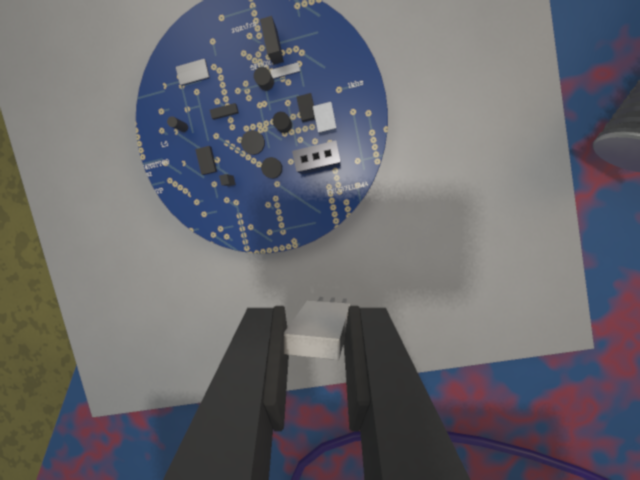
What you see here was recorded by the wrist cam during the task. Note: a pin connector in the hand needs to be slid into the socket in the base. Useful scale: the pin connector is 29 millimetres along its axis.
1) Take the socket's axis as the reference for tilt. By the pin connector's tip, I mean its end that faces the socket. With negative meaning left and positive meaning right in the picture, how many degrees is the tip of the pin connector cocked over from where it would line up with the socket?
6.3°
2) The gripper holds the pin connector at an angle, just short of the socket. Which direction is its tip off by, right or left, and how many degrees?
Right, 6.3 degrees
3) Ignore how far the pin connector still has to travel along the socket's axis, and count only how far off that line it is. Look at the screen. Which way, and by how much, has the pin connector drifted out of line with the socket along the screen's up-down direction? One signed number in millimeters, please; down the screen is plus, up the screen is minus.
+41.6 mm
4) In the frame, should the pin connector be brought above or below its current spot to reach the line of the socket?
Above
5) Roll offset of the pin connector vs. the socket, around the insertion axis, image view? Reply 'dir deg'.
cw 11.8
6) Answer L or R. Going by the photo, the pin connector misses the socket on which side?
R
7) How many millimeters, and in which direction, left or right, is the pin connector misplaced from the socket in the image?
5.3 mm, right
